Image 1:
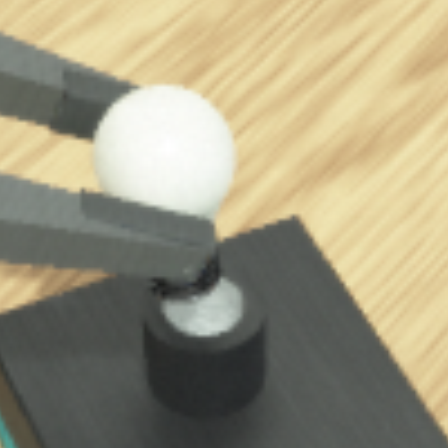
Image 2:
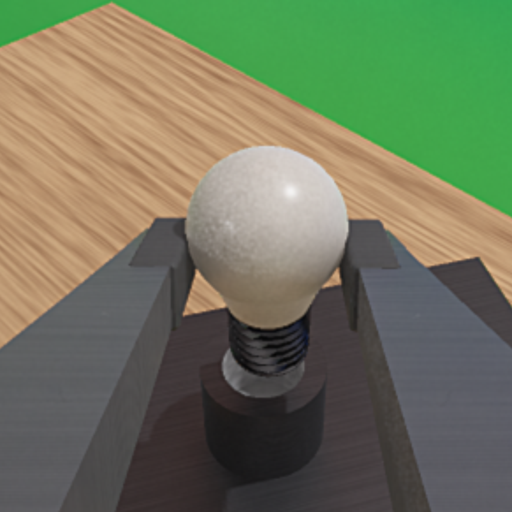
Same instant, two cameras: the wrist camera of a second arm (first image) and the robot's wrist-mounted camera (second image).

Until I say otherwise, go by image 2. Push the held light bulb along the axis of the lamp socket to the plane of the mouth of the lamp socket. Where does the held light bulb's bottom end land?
[269, 380]
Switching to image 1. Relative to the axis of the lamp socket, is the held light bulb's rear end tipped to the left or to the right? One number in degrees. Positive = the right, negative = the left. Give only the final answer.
-5
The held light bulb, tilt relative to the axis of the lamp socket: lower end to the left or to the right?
Right
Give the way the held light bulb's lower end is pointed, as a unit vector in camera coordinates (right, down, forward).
[0.05, 0.60, 0.80]
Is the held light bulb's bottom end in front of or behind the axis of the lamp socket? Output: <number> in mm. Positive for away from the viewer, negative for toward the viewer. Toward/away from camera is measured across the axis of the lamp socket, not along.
-1.6
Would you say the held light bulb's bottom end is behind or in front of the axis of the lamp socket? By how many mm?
In front, 1.6 mm
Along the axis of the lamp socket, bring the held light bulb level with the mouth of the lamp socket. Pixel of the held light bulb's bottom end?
[185, 311]
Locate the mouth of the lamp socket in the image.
[204, 304]
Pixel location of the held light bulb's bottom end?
[184, 276]
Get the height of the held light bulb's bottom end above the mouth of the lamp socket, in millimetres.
9.4 mm
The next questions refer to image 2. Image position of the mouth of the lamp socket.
[263, 365]
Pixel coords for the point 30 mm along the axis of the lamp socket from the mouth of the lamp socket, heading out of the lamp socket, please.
[262, 242]
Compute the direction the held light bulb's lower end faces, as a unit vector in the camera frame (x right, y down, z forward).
[0.00, 0.69, 0.73]
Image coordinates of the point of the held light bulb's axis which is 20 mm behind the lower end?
[267, 268]
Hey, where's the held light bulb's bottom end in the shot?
[269, 345]
